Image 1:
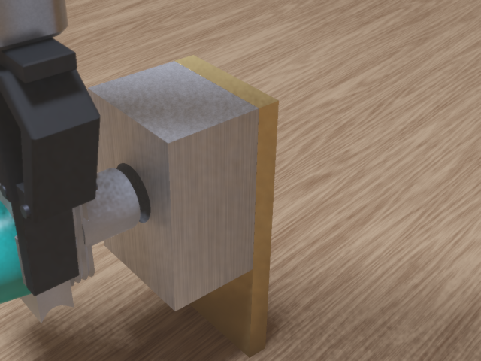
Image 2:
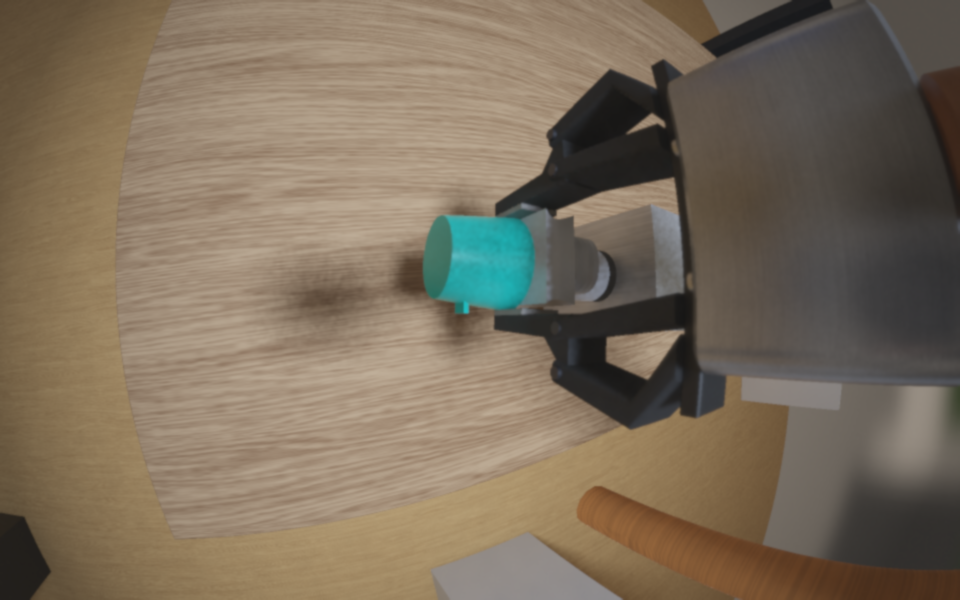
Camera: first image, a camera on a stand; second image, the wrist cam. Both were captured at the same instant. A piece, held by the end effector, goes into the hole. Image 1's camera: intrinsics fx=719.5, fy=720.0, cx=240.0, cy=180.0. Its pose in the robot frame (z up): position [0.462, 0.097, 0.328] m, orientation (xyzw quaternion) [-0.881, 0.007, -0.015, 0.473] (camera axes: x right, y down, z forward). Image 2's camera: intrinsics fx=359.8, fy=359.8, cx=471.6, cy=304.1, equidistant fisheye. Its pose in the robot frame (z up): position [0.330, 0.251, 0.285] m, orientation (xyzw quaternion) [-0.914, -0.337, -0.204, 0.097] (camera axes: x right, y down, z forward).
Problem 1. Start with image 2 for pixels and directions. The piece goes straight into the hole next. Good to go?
Yes. It's lined up and straight, so guide it straight in.

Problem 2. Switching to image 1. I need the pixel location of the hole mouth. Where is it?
[132, 193]

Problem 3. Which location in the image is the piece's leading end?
[123, 197]

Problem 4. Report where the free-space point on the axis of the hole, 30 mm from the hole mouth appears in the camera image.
[72, 218]

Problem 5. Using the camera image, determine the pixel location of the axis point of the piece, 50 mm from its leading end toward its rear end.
[16, 241]

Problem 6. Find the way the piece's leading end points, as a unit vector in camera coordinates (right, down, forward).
[0.77, -0.34, 0.54]

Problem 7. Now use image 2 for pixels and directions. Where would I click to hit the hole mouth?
[597, 276]

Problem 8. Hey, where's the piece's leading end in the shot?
[591, 275]

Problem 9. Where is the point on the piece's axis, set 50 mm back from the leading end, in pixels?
[513, 265]

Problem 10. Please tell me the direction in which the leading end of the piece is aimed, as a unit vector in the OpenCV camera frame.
[0.90, 0.05, 0.43]

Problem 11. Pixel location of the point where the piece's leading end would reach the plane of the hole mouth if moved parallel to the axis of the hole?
[597, 276]

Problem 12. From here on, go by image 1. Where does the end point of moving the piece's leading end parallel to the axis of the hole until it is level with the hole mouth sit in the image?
[132, 193]
